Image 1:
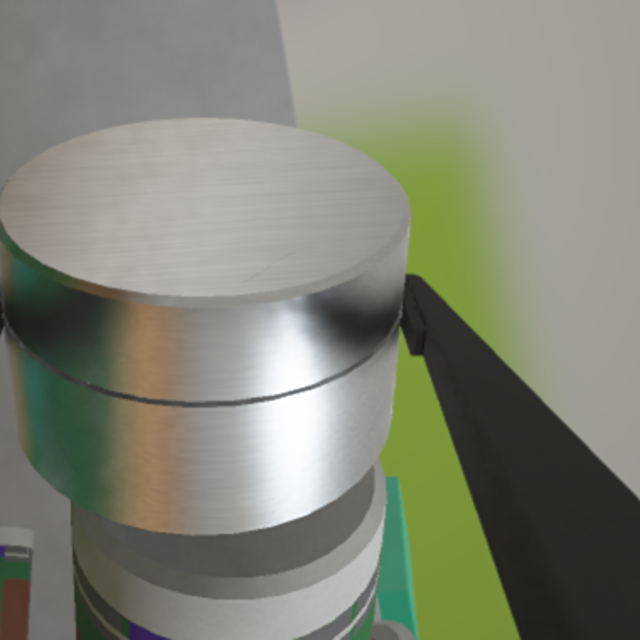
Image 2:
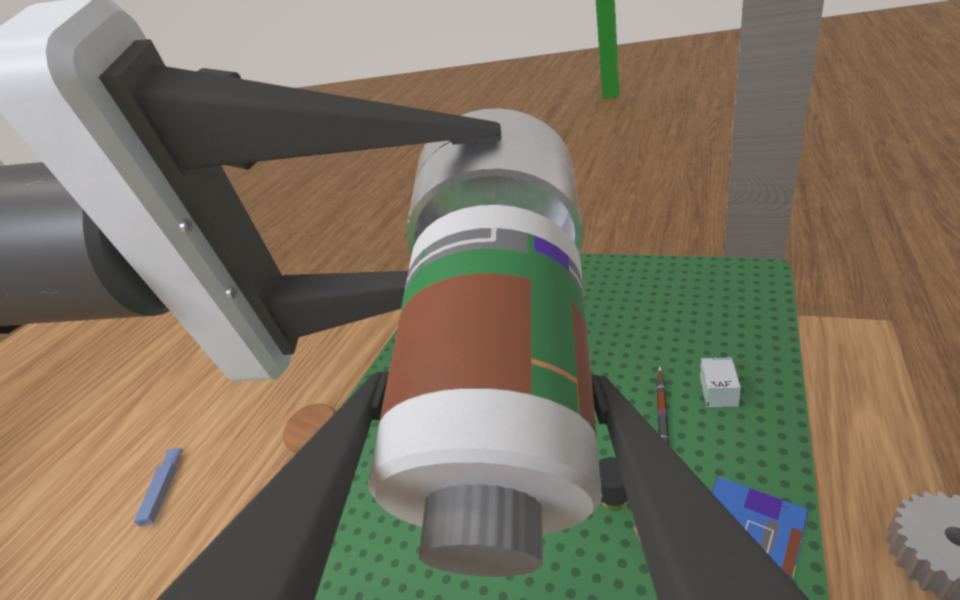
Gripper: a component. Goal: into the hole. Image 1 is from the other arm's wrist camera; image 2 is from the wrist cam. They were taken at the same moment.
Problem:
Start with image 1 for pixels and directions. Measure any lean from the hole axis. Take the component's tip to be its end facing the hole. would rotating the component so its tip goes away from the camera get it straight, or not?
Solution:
no

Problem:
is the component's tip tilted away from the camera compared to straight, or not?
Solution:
yes

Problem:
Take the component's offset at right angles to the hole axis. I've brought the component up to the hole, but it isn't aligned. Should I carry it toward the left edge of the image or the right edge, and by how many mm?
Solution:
The left edge, 4 mm

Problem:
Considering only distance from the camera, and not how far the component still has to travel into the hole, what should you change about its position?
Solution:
Move it closer to the camera

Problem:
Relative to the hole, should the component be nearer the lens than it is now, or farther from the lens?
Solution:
Nearer
